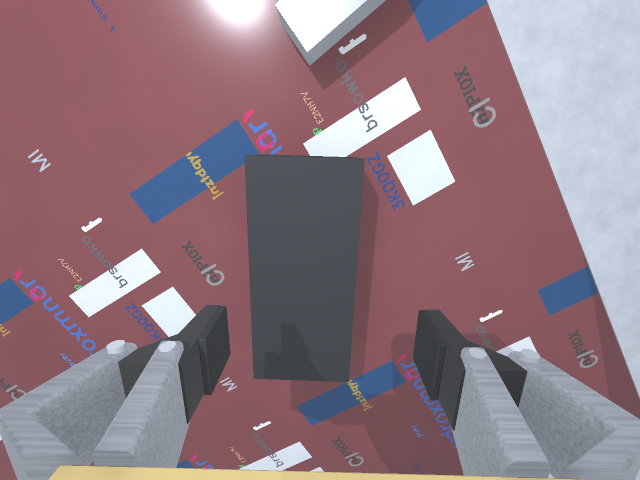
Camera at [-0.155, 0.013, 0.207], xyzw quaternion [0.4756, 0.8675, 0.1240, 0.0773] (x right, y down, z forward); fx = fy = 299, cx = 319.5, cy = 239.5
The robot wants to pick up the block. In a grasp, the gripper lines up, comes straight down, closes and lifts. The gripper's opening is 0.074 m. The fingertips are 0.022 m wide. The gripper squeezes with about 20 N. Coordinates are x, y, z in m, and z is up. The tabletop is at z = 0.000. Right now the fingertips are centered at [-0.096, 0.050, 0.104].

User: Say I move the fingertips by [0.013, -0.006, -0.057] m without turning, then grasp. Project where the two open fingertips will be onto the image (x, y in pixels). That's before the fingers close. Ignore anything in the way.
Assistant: [238, 285] and [364, 288]

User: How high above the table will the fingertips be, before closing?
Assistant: 0.047 m

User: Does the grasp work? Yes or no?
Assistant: No
